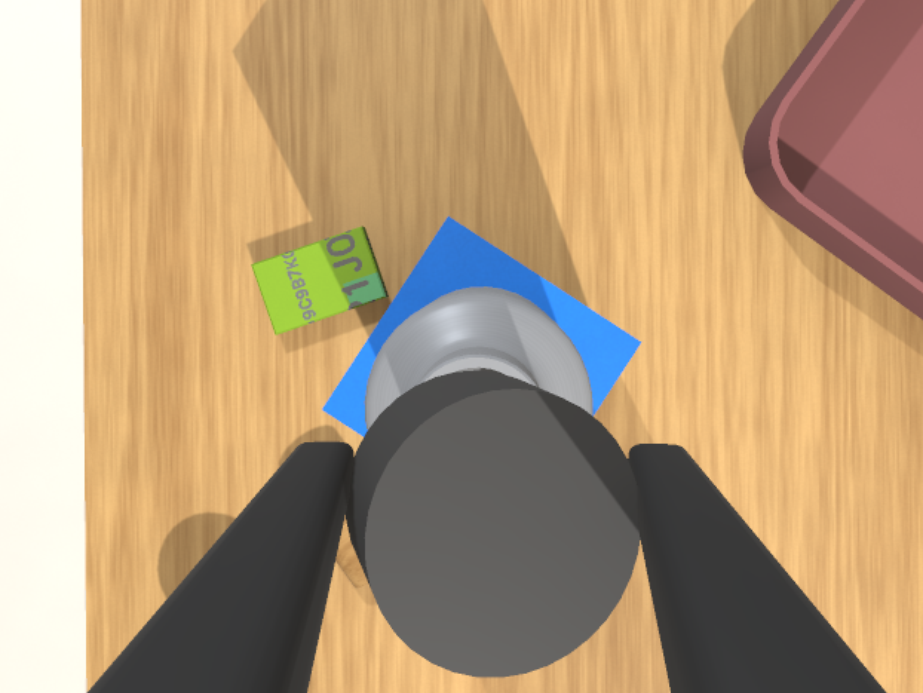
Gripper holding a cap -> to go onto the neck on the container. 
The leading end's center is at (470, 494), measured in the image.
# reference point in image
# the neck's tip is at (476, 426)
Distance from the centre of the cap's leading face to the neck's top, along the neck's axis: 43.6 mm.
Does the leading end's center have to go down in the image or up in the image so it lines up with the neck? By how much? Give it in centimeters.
0.03 cm down
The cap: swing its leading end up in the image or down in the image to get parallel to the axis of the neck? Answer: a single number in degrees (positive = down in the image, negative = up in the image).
1
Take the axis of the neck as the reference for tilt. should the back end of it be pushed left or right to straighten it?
left
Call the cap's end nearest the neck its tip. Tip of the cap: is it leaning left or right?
Left.
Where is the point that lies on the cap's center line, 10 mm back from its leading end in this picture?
(495, 519)
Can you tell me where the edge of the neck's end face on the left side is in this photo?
(407, 426)
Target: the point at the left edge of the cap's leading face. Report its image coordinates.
(345, 503)
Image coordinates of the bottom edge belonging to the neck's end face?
(476, 495)
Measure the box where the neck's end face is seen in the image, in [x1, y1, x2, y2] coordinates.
[407, 357, 545, 495]
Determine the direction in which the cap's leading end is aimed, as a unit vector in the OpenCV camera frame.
[-0.28, -0.01, 0.96]
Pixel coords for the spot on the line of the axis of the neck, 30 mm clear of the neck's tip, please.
(472, 469)
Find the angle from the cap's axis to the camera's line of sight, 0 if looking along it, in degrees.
21
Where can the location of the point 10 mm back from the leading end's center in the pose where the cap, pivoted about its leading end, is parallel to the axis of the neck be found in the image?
(467, 519)
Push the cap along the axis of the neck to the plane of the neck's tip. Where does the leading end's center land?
(476, 424)
